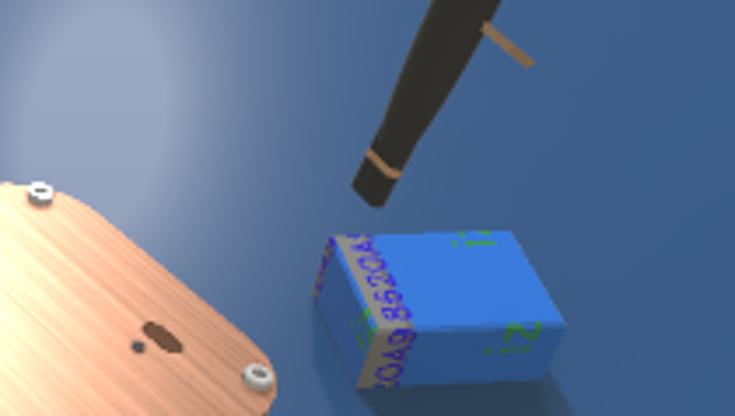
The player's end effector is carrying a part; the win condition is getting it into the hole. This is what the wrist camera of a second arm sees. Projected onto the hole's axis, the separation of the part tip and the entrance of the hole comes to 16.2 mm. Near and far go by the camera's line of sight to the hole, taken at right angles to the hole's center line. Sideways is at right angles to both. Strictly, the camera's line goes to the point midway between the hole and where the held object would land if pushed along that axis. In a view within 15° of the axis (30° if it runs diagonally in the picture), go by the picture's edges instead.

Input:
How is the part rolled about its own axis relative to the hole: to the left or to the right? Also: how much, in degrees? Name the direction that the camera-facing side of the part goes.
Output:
Can't tell exactly from this view: probably between 25° left and 6° right. I'd look again from closer, or from another side.
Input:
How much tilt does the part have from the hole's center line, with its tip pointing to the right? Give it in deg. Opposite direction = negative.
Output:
-4
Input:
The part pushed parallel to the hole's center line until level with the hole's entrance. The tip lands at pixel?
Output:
x=329, y=286
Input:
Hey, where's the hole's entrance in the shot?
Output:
x=162, y=337
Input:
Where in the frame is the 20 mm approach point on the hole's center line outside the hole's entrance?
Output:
x=203, y=220
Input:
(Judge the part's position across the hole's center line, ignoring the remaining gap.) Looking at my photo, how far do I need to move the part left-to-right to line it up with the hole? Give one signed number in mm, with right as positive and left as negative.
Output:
-18.4 mm
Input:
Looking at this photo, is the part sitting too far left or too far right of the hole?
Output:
It's sitting too far right.
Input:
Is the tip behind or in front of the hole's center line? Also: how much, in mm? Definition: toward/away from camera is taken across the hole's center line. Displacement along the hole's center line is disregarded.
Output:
behind, 24.7 mm
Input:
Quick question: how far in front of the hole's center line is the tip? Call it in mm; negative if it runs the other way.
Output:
-24.7
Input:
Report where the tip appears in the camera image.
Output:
x=367, y=195
